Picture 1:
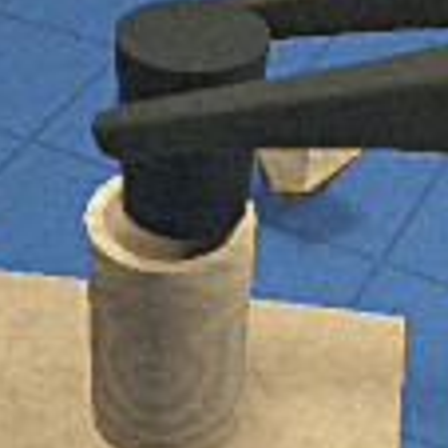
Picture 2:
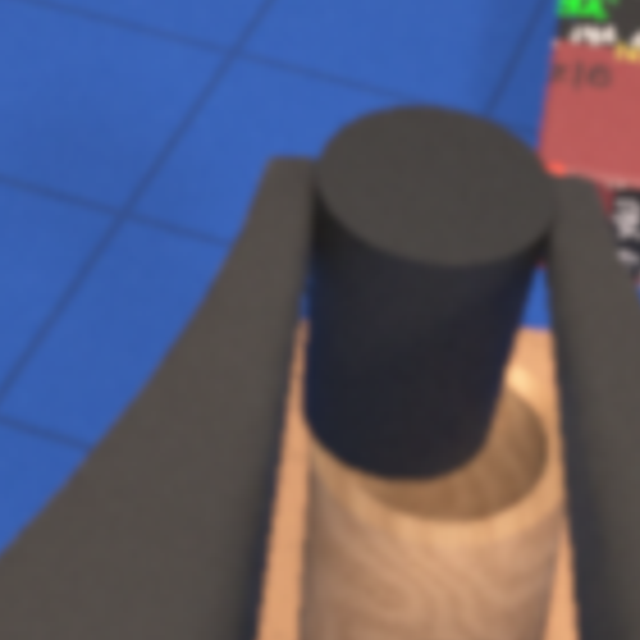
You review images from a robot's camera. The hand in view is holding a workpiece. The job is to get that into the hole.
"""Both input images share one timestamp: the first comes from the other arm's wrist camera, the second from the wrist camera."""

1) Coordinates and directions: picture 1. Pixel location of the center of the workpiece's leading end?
[184, 202]
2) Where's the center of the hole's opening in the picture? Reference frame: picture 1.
[170, 216]
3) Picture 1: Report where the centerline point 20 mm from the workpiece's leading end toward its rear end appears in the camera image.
[191, 62]
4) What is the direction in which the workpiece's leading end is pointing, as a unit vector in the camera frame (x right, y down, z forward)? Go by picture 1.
[-0.09, 0.71, 0.70]
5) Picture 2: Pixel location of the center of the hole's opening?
[442, 439]
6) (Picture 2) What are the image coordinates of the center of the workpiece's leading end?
[396, 407]
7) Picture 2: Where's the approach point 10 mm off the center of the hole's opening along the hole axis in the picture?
[452, 352]
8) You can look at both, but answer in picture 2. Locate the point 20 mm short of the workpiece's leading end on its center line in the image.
[429, 220]
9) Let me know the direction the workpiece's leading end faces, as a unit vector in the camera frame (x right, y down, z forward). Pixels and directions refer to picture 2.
[-0.12, 0.82, 0.56]
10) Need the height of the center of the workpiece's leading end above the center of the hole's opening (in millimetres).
6 mm
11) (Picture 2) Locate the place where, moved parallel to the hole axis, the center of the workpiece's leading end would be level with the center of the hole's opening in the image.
[391, 459]
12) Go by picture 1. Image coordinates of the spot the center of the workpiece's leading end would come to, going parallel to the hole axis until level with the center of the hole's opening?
[183, 239]
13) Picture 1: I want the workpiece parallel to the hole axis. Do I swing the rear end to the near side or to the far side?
Near side
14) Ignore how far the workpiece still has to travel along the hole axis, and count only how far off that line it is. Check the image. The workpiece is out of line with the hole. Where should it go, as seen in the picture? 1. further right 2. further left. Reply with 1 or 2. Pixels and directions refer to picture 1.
2
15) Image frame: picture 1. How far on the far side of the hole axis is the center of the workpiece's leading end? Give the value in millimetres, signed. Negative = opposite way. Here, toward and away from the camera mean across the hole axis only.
-5
